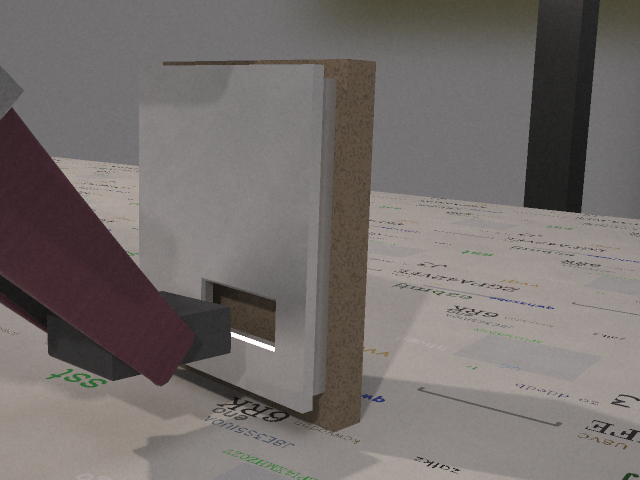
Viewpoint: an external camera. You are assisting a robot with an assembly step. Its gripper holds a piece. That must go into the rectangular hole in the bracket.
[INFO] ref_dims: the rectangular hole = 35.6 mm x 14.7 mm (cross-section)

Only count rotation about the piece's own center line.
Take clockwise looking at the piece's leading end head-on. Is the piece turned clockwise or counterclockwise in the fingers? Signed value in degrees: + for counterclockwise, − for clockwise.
-5
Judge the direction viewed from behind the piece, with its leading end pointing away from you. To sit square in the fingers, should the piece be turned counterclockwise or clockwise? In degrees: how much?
Clockwise, 5 degrees
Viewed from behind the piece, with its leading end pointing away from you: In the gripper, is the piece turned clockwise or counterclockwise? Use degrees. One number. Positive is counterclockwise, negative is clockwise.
5
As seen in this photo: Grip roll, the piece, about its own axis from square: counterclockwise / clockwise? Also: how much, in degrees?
Counterclockwise, 5 degrees
